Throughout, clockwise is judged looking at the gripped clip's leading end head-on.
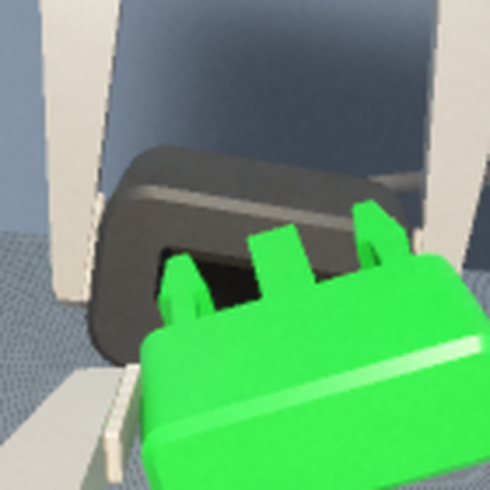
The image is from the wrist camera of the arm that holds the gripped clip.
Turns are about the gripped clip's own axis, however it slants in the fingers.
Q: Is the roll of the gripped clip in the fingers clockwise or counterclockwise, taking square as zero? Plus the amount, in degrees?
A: 14.1 degrees clockwise

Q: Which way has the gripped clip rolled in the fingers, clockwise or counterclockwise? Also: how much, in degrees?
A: 14.1 degrees clockwise
